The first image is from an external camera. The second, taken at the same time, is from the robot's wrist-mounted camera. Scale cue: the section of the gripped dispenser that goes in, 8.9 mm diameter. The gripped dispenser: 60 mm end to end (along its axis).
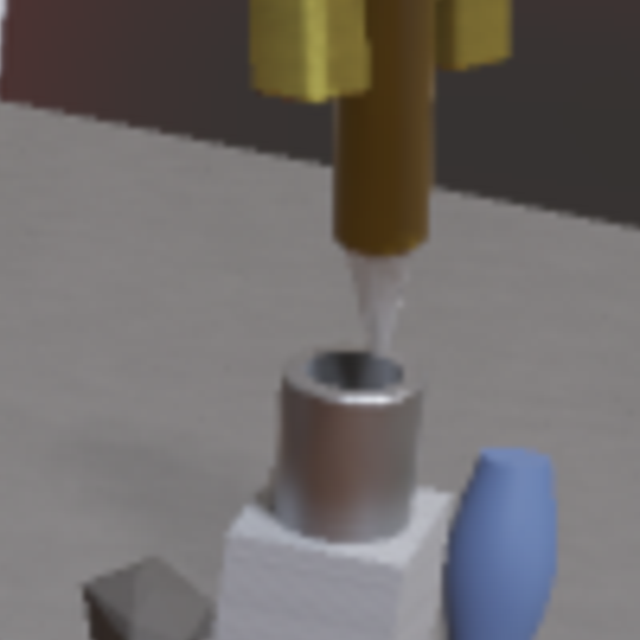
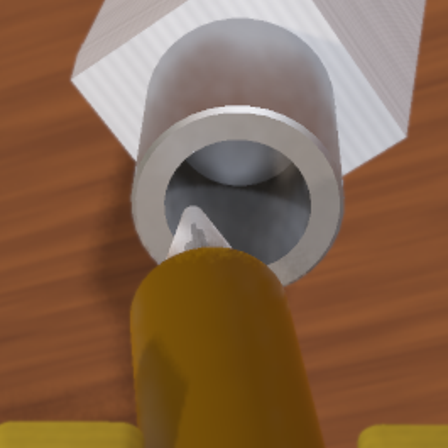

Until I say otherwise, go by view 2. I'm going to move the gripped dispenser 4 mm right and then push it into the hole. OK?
Not yet. Tilt the gripped dispenser's rear end 6° left and 2° away from the camera, pivoting on its tip. Then make that move, and guide it straight in.

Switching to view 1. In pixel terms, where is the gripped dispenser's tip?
[377, 355]

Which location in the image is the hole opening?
[354, 370]

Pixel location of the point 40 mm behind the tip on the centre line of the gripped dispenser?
[384, 65]

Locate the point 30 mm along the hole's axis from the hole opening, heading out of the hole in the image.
[374, 148]

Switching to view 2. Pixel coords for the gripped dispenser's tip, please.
[192, 215]

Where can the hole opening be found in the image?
[237, 207]

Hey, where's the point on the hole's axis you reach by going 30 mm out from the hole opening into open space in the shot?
[232, 411]

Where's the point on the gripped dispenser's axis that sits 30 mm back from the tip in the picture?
[225, 411]

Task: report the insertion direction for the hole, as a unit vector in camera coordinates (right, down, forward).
[0.02, -0.55, 0.84]

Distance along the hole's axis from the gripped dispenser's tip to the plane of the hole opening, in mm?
1 mm

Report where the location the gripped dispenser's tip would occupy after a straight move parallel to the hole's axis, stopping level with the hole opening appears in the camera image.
[193, 208]

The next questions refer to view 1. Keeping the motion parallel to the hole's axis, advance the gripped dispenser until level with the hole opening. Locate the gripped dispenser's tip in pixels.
[376, 364]

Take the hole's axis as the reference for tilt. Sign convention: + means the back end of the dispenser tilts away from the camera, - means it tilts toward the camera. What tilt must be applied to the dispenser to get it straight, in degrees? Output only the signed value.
+5

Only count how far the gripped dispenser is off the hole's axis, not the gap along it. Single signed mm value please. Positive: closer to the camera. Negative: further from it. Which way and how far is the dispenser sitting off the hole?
-3

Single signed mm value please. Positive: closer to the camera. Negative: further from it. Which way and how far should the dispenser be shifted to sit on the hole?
3

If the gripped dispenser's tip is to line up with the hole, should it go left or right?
Left

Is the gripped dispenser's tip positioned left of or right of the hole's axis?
Right
